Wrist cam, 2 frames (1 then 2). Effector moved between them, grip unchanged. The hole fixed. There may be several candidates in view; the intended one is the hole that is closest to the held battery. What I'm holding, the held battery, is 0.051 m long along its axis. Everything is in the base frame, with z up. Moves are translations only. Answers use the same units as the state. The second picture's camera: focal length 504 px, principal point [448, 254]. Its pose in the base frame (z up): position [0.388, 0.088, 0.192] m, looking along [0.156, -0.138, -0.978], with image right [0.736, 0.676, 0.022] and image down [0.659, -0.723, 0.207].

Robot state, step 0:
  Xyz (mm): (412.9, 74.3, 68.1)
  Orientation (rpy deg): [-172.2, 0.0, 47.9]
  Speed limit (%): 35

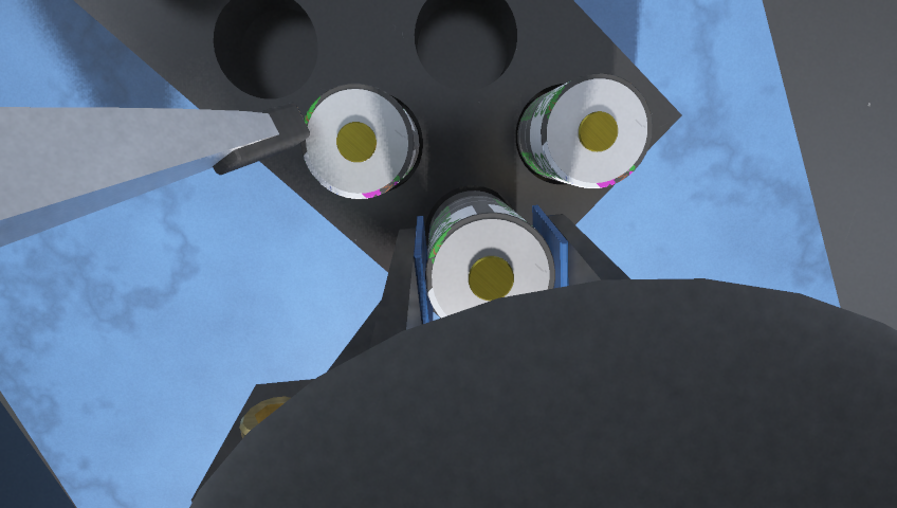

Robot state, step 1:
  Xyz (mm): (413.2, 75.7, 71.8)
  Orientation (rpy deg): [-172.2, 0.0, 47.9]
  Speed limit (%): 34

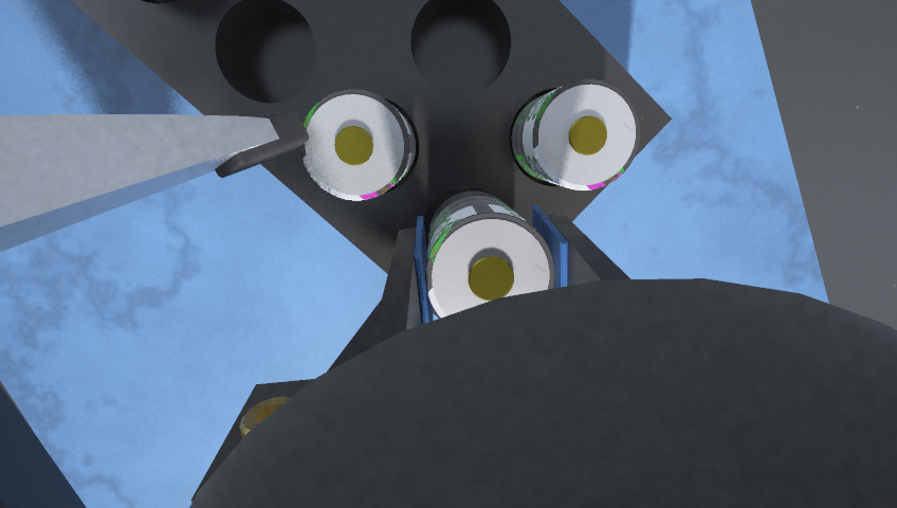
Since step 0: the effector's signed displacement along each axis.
(0.3, 1.4, 3.7)
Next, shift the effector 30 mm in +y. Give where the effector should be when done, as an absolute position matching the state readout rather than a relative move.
(413.2, 105.7, 71.8)
